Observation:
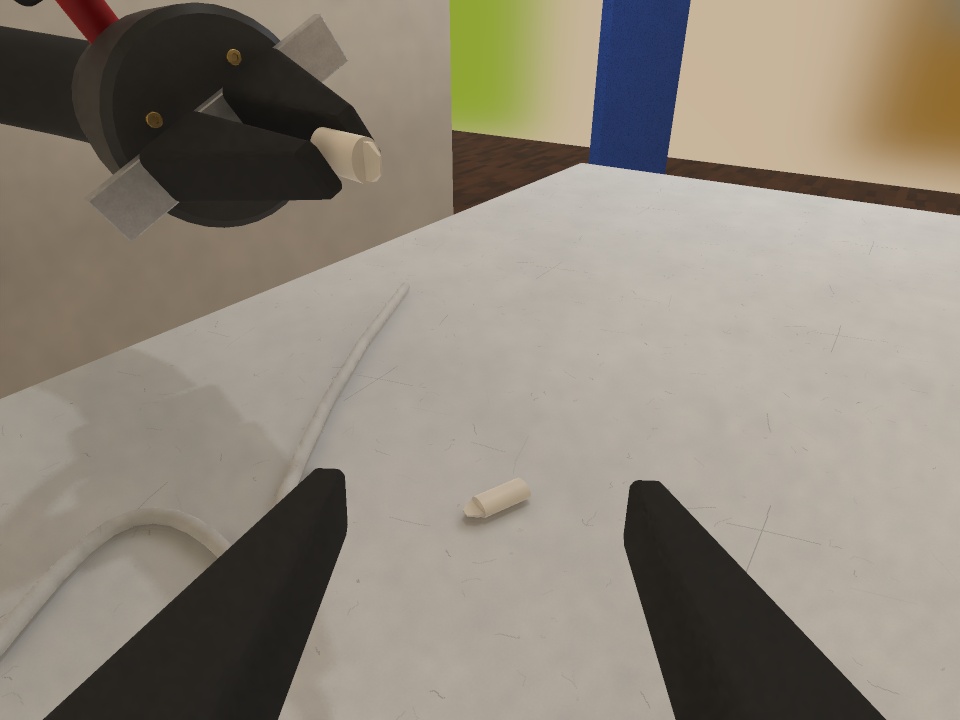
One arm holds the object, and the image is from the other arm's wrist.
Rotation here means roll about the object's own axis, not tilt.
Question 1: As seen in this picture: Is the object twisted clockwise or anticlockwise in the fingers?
clockwise

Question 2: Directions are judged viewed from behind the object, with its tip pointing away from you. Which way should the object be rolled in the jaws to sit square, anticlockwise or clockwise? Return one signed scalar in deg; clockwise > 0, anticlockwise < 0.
30

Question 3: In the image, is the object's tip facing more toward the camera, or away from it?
toward

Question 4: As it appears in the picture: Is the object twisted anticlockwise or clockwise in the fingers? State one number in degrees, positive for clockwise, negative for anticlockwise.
30
